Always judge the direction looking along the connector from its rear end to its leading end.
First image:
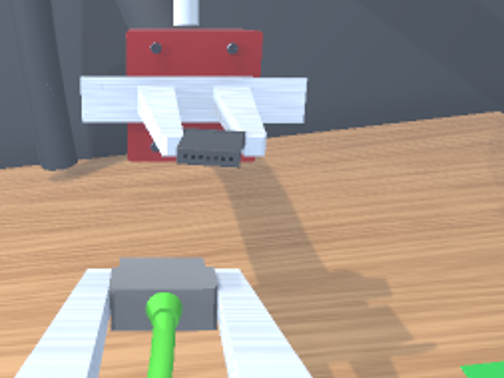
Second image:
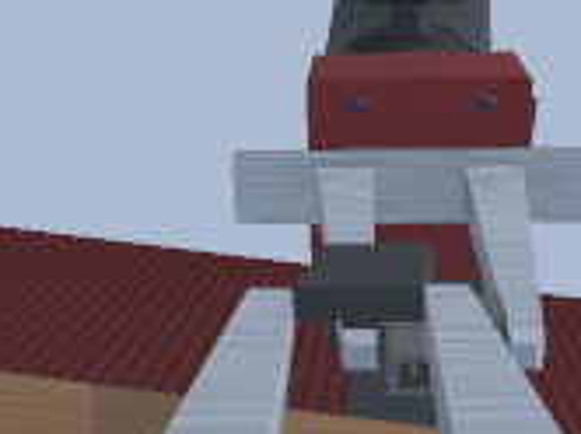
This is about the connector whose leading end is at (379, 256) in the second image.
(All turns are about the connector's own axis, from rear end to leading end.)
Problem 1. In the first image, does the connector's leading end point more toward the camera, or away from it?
toward

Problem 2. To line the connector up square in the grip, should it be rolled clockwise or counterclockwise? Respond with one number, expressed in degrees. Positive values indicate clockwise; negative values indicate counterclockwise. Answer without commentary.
1.0
